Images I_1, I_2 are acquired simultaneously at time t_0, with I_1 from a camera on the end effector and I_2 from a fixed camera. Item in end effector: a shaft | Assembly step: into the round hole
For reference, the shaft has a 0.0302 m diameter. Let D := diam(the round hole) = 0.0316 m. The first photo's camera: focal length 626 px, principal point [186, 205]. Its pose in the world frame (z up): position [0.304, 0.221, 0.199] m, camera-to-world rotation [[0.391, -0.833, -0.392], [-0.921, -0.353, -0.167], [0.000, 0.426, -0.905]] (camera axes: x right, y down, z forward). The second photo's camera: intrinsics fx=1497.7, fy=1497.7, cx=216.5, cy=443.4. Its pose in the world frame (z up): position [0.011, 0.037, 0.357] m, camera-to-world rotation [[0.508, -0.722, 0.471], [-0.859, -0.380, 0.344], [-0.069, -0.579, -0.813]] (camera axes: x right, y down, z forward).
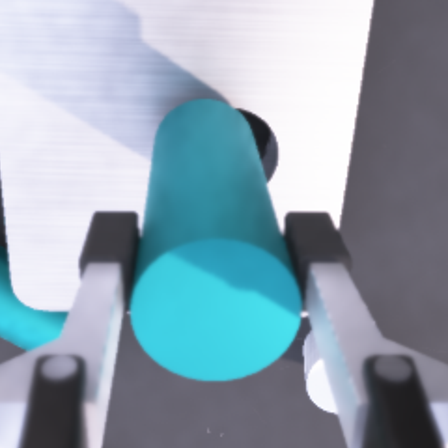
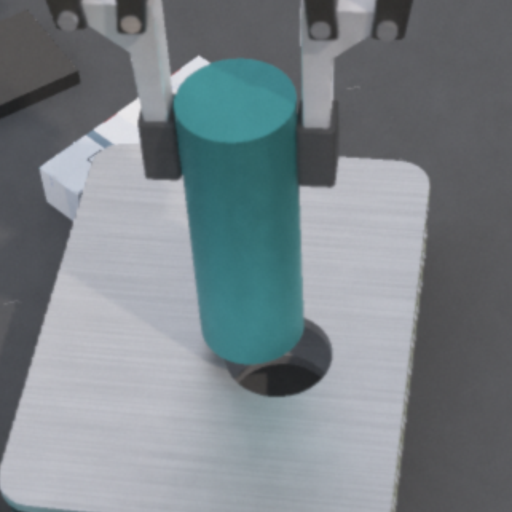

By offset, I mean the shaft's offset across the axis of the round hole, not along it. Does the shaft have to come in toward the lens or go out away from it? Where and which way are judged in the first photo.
out

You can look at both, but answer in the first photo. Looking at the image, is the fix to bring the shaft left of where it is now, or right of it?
The fix is to bring it right.

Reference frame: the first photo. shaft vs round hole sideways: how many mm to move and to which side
7.2 mm, right

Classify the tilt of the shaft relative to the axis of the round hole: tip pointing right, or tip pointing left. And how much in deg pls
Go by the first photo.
0.0°
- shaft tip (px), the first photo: [203, 147]
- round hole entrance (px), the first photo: [228, 156]
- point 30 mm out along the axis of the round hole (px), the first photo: [235, 196]
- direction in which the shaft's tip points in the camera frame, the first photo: [0.00, -0.43, 0.90]
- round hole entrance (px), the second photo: [278, 354]
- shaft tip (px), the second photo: [252, 323]
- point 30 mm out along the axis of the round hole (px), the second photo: [274, 286]
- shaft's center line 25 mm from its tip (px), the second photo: [247, 265]
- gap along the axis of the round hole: 6.8 mm
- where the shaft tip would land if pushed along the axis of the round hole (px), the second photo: [253, 338]
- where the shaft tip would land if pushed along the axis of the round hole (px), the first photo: [203, 140]

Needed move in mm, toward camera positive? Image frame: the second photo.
6.6 mm

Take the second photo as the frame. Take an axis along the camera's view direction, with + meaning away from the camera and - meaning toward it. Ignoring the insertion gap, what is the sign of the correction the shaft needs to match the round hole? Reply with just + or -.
-
